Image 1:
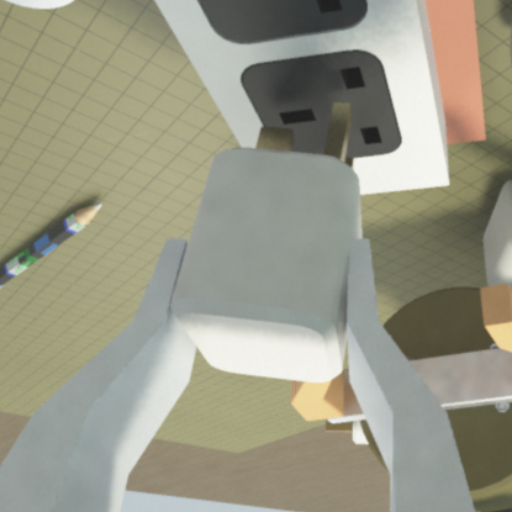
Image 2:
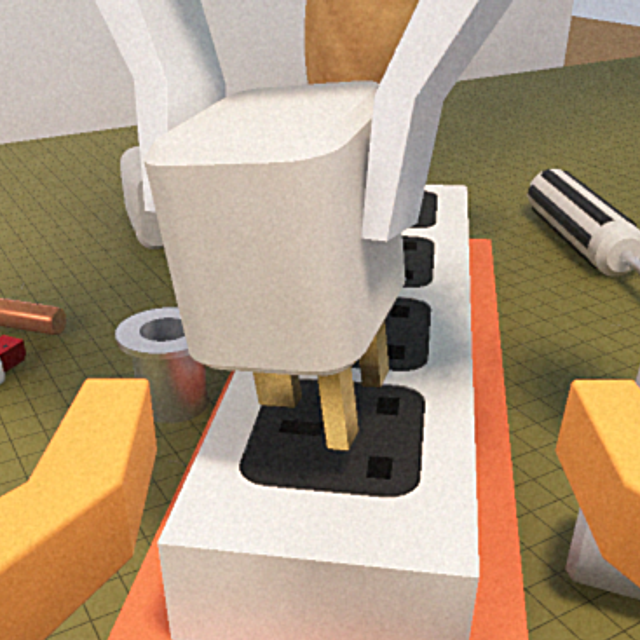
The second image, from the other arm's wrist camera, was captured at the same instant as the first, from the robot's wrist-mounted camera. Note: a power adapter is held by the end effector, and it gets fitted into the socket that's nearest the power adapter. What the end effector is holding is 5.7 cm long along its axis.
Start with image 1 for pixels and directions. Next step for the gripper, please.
Tilt the power adapter's rear end 7 deg right and 3 deg toward the camera, pivoting on its tip. Roll it 11 deg counterclockwise, as seen from its rear end. Shift the power adapter 4.3 mm right and 1.6 mm toward the camera. Then guide it straight in.
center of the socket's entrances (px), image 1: [326, 113]
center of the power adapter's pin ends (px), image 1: [307, 134]
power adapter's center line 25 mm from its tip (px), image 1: [289, 220]
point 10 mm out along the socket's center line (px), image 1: [324, 144]
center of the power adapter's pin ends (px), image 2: [315, 405]
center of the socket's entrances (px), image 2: [337, 431]
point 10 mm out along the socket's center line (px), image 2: [338, 389]
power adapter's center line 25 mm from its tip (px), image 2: [298, 291]
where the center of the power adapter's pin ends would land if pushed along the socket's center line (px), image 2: [315, 429]
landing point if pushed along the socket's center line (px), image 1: [308, 116]
